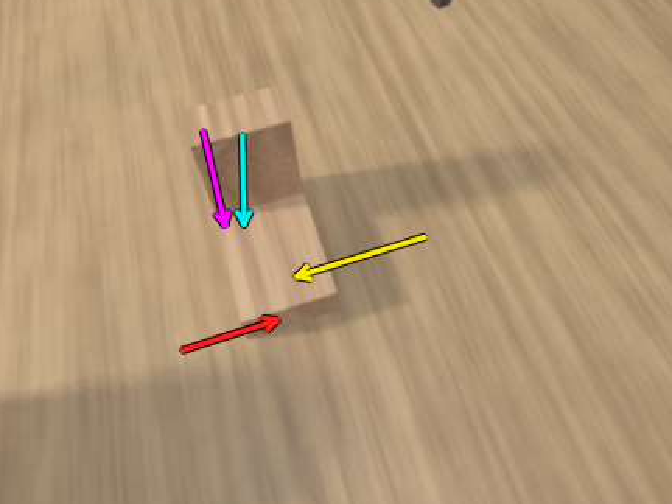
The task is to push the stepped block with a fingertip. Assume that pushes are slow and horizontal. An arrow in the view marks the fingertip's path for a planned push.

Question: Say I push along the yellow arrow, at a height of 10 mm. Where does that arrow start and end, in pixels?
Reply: From [424, 237] to [296, 276]

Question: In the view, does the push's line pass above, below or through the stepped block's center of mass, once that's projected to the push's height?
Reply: Below it

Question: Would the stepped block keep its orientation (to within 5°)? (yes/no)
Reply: no
